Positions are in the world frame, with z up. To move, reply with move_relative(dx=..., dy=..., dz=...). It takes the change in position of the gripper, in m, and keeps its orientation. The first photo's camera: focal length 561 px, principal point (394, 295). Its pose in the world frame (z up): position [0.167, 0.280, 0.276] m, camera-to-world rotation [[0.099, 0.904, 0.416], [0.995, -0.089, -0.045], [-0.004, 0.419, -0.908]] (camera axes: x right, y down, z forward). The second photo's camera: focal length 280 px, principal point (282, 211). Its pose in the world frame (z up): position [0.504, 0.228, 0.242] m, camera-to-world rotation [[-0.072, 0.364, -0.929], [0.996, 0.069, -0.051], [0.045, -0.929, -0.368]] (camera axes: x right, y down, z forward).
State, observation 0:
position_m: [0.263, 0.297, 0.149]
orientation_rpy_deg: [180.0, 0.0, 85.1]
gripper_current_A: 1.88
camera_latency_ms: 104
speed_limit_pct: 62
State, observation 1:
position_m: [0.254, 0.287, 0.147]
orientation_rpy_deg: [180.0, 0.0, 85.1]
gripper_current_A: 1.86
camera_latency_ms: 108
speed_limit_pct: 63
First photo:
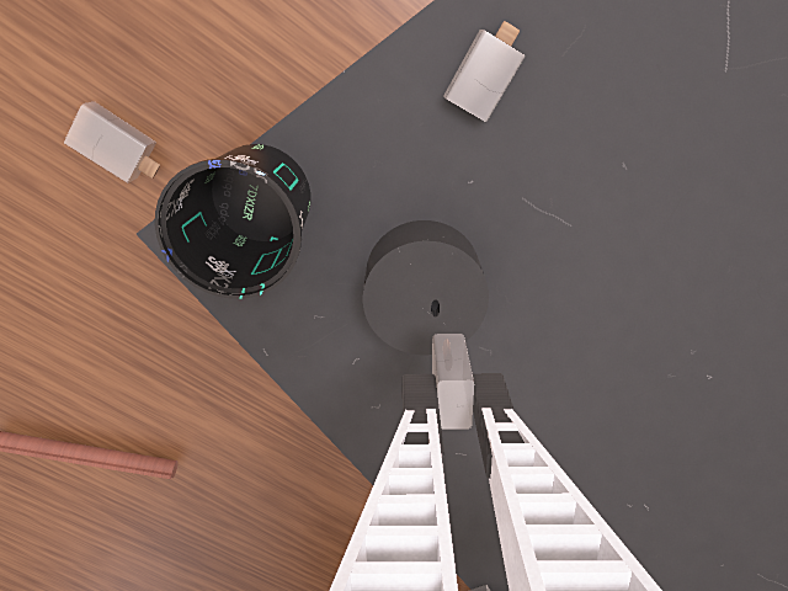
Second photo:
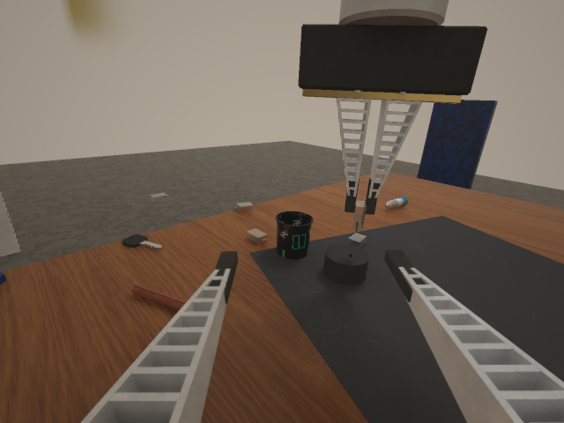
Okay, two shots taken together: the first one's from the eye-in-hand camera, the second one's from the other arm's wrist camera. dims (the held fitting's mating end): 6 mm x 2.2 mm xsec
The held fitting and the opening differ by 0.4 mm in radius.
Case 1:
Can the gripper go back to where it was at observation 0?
move_relative(dx=0.009, dy=0.010, dz=0.002)
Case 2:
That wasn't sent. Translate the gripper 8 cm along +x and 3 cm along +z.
move_relative(dx=0.080, dy=0.000, dz=0.030)
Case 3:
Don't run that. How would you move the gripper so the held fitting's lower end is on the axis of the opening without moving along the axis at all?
move_relative(dx=0.000, dy=-0.002, dz=0.000)
